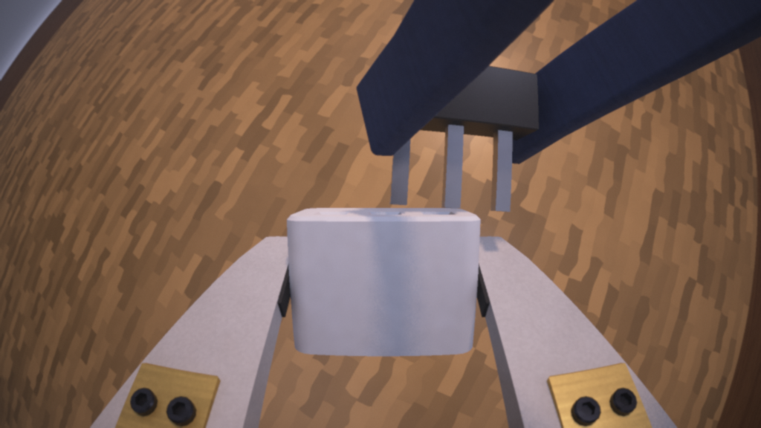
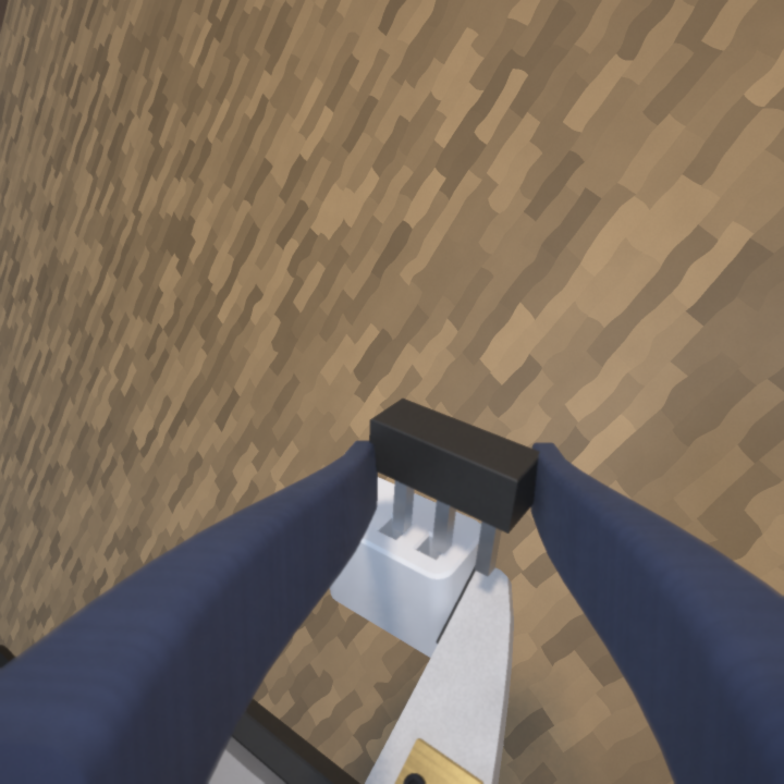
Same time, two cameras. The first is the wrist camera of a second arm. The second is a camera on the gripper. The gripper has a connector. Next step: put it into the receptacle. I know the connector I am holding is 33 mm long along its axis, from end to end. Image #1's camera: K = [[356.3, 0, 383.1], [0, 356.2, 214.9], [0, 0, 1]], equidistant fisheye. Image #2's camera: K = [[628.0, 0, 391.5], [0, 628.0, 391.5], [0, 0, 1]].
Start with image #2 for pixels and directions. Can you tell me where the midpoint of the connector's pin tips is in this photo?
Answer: [441, 546]
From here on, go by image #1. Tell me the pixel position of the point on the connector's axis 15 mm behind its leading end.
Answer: [453, 143]
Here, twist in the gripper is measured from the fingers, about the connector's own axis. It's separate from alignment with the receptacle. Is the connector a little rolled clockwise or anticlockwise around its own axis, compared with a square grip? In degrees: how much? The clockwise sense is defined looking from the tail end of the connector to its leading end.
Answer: 29.9° clockwise
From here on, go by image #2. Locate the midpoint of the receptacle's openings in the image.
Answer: [393, 526]
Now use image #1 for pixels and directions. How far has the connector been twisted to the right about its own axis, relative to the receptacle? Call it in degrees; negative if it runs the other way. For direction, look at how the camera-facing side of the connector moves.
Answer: 1.4
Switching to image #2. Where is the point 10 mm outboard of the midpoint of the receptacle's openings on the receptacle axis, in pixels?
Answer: [391, 497]
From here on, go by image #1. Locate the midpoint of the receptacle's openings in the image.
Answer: [384, 213]
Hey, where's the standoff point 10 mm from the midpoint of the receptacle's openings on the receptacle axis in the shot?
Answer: [385, 168]
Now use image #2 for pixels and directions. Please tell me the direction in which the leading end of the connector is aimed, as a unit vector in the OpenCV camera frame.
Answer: [-0.05, 0.87, 0.48]
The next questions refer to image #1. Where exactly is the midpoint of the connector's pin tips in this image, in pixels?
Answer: [450, 208]
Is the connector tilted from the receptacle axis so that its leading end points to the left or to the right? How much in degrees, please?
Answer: 2.9° left
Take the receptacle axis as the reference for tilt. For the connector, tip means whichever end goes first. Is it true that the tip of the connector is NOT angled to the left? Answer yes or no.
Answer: no
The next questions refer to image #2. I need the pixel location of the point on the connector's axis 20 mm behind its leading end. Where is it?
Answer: [449, 481]
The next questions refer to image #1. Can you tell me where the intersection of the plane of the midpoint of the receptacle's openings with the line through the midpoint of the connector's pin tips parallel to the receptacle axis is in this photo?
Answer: [450, 213]
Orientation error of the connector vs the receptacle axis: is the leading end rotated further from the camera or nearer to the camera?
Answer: Nearer
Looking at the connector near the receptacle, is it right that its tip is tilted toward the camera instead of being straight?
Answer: Yes
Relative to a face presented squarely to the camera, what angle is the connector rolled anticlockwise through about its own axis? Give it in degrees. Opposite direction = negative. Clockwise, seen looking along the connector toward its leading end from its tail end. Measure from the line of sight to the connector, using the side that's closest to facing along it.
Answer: 12.3
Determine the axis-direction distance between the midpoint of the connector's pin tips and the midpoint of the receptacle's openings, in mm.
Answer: 1.2
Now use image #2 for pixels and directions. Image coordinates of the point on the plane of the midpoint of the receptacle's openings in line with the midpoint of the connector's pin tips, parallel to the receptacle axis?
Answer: [441, 550]
